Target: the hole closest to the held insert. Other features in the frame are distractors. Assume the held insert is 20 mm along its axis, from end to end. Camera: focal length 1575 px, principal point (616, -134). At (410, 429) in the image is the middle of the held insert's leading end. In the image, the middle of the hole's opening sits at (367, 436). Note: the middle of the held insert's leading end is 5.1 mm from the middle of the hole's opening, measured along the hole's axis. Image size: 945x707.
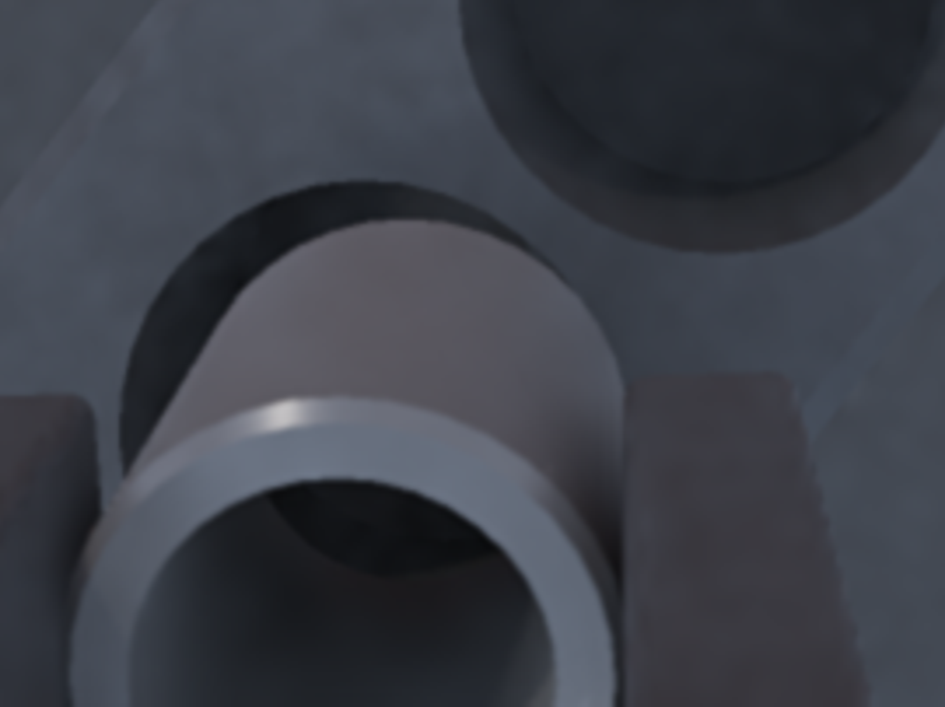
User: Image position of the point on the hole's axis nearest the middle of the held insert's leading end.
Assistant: (343, 471)
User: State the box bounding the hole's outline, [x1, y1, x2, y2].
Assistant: [119, 180, 622, 692]
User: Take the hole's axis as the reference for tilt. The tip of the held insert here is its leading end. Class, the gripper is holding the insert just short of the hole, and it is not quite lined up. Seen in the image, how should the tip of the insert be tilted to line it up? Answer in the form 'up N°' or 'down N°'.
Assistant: down 7°
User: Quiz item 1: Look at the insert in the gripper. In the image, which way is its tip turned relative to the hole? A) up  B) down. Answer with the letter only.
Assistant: A
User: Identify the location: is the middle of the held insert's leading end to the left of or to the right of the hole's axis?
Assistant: right
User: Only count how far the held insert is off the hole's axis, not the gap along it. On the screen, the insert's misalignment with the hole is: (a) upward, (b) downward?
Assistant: (a) upward
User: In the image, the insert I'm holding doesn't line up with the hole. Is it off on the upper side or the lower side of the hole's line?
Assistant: upper
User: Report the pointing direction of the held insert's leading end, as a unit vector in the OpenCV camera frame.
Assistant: [0.00, -0.12, 0.99]
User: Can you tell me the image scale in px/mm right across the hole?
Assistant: 17.9
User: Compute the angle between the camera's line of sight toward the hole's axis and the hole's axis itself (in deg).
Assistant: 24
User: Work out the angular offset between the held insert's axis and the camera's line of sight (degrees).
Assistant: 28
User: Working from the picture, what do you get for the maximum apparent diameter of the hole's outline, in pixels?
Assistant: 516
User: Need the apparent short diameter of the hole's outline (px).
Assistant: 495
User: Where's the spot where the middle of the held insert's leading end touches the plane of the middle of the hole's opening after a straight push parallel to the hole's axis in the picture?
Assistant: (430, 396)
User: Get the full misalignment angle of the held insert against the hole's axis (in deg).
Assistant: 9
